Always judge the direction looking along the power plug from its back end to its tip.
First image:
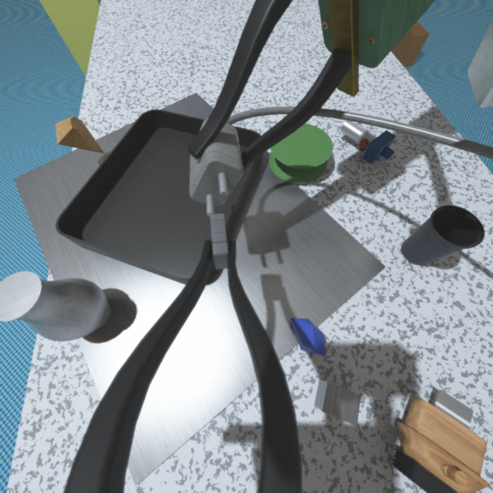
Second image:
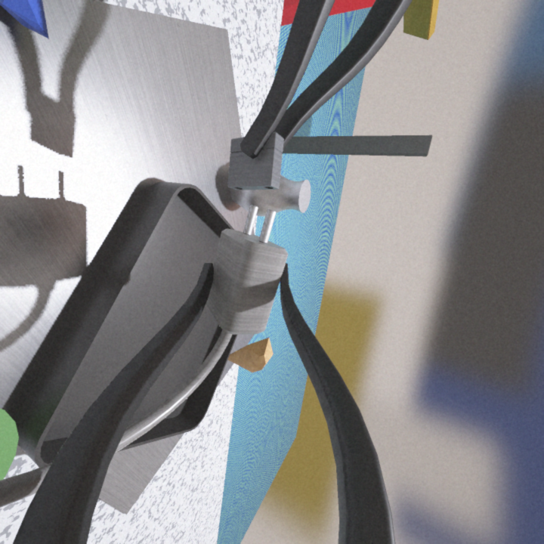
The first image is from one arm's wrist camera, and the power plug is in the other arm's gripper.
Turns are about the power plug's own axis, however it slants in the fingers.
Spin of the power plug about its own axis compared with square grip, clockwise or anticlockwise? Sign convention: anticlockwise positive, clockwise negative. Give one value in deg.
-31

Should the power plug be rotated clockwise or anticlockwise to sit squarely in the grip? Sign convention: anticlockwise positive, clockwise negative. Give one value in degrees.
+31

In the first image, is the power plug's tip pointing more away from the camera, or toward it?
Toward
